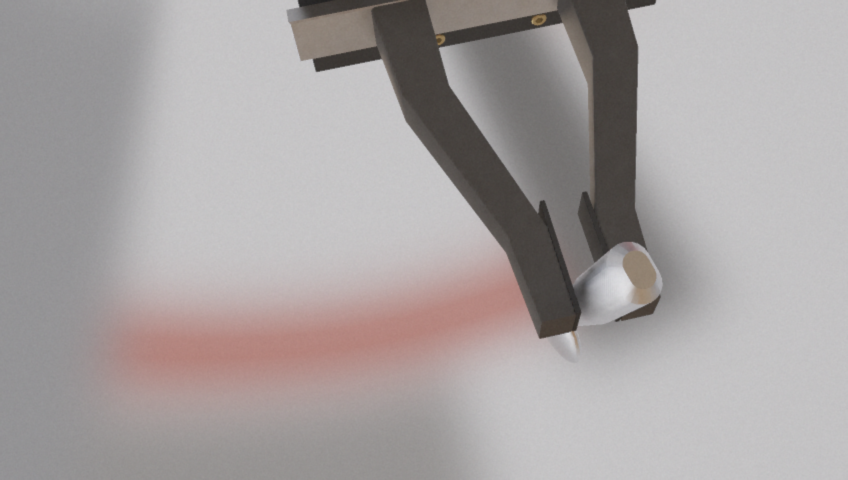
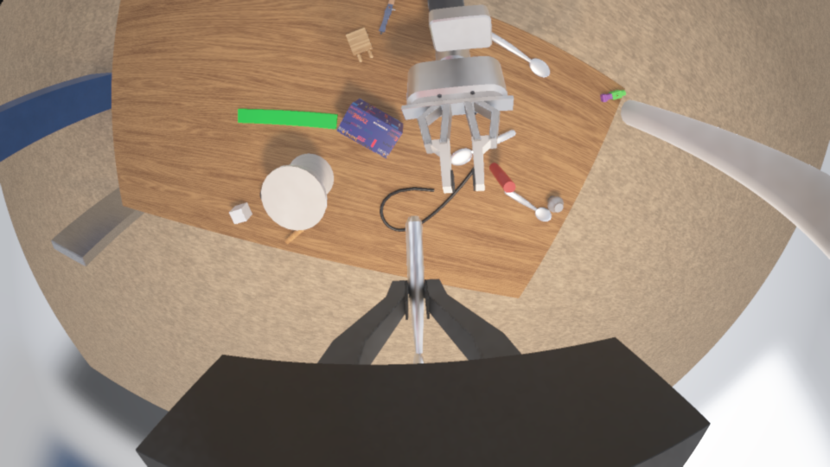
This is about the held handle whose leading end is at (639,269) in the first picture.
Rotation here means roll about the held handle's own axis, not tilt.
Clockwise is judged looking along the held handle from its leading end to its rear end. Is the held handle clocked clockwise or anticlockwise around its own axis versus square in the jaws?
anticlockwise

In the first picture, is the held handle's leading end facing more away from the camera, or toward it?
toward

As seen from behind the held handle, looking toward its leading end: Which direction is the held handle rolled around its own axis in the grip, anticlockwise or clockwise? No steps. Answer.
clockwise

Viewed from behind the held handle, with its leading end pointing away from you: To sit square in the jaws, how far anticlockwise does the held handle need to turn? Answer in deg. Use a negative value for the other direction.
15.2
